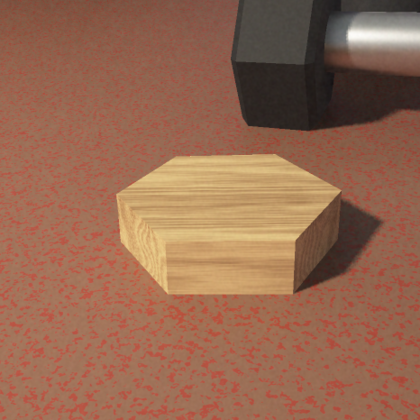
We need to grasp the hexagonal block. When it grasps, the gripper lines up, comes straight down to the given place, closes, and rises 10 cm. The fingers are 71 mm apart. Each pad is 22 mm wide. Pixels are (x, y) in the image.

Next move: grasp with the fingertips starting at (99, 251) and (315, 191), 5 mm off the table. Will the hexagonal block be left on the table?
No.
